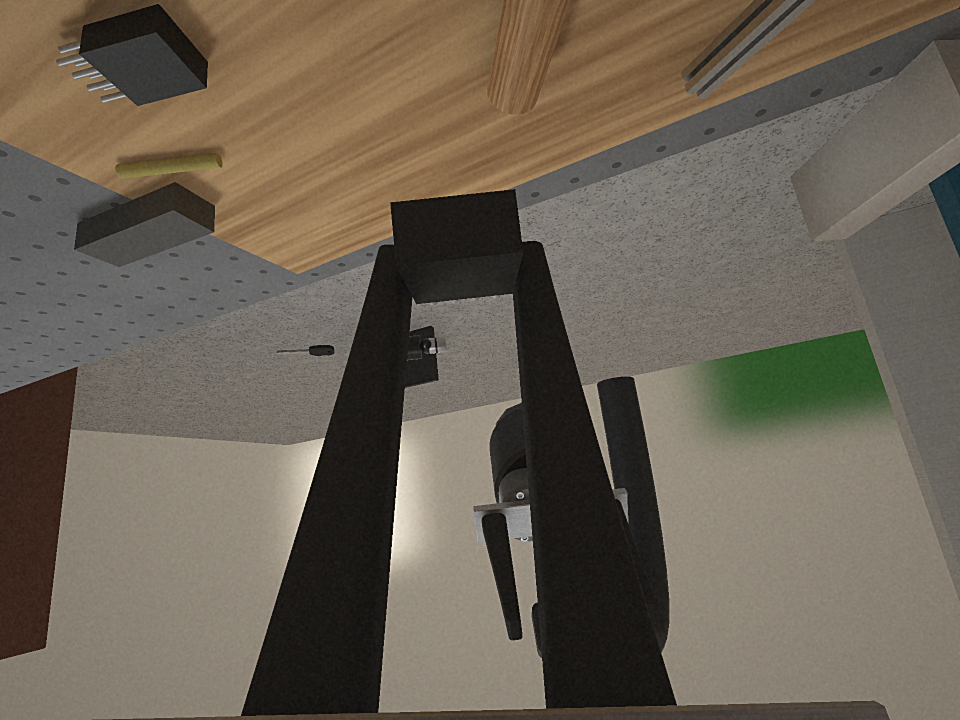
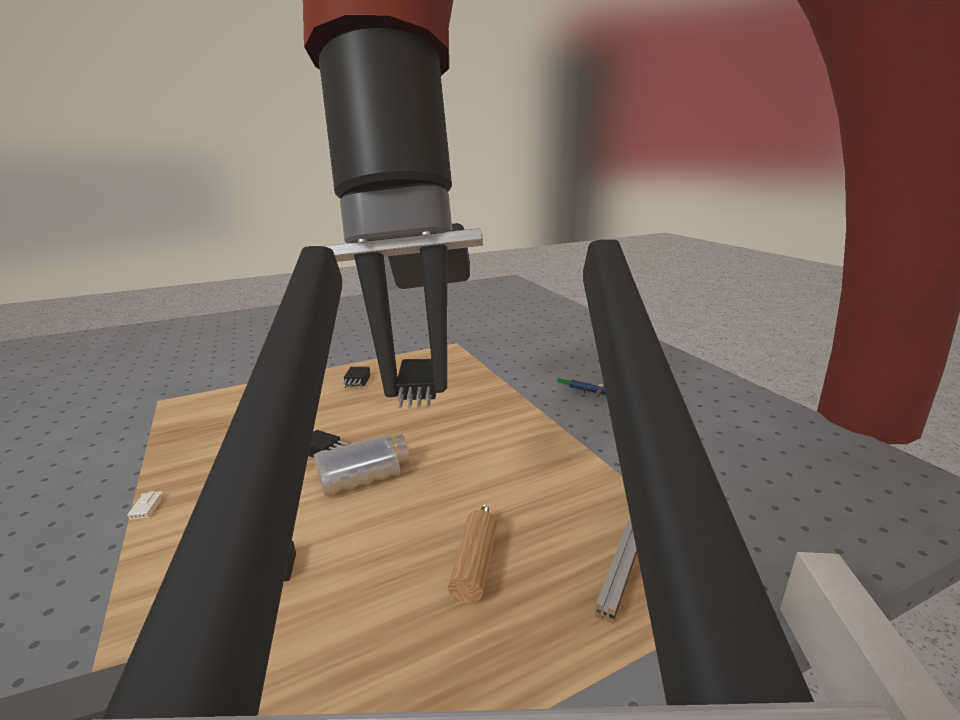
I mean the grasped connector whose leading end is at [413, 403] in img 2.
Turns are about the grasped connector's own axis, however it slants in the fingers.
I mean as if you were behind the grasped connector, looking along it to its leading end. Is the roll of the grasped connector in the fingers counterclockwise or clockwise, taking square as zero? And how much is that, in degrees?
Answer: 5 degrees counterclockwise
